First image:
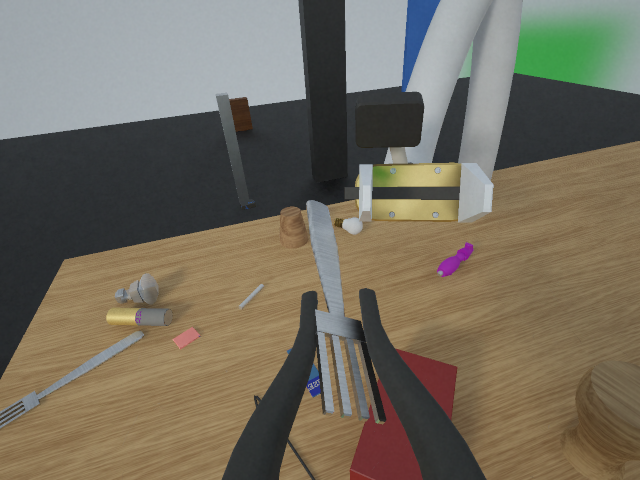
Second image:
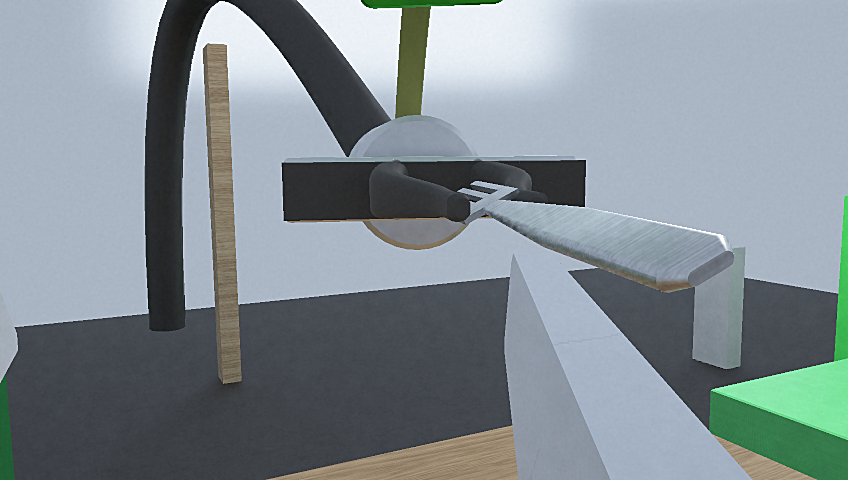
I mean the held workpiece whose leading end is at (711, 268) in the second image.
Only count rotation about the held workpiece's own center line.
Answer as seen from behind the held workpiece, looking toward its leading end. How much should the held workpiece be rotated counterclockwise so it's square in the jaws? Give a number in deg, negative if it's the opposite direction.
27
